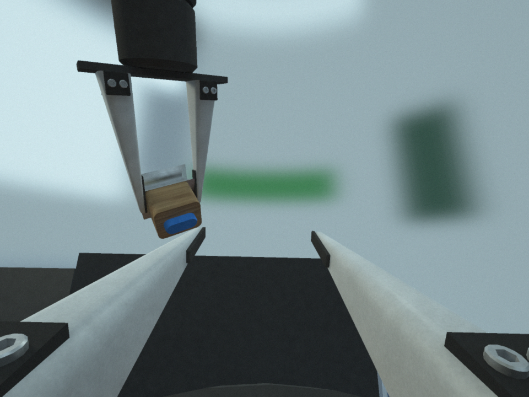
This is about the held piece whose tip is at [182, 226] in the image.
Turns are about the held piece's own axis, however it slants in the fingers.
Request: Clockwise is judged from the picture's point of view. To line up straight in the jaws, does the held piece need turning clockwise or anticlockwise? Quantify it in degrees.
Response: Clockwise, 10.2°

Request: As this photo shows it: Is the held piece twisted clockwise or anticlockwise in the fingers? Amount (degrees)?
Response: Anticlockwise, 10.2°

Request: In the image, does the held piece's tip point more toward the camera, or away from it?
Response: Toward
